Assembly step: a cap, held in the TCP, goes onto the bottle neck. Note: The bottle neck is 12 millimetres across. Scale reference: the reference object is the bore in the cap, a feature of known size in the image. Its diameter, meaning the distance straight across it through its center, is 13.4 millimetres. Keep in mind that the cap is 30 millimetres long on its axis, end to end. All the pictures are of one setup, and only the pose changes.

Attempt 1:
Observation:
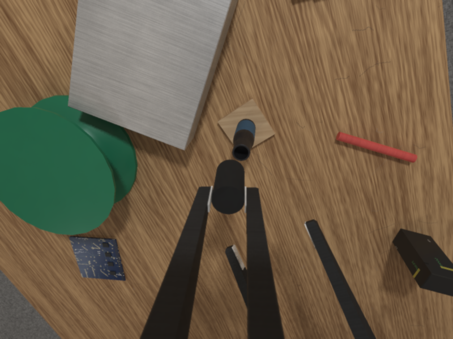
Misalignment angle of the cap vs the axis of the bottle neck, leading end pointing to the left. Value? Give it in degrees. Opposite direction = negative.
4.2
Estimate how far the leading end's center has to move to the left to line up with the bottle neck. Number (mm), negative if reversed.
-4
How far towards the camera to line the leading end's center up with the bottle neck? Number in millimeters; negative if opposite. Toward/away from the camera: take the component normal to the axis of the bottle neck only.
1
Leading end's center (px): [230, 171]
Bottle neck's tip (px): [241, 152]
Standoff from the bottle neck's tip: 30 mm

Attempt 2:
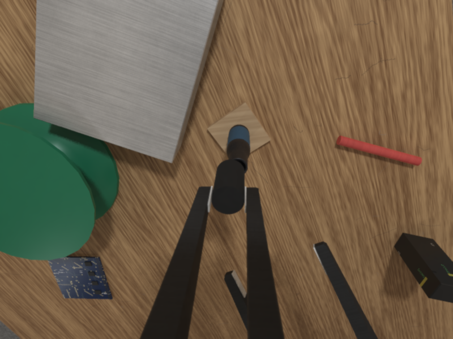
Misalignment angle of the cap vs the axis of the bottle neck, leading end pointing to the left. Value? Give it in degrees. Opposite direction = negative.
0.0
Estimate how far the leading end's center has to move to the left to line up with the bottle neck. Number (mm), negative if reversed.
-4
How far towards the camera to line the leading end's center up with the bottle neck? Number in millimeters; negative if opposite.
1
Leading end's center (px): [230, 171]
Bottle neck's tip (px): [237, 167]
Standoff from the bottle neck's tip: 5 mm

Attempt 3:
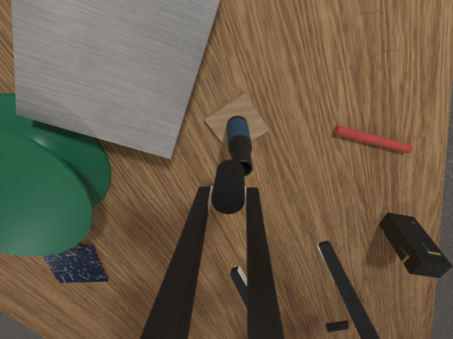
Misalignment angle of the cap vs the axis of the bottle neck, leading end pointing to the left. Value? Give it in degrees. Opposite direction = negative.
-3.7
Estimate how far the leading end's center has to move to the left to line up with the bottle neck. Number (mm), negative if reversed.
-7
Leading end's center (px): [230, 171]
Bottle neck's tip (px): [242, 168]
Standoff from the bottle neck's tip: 3 mm
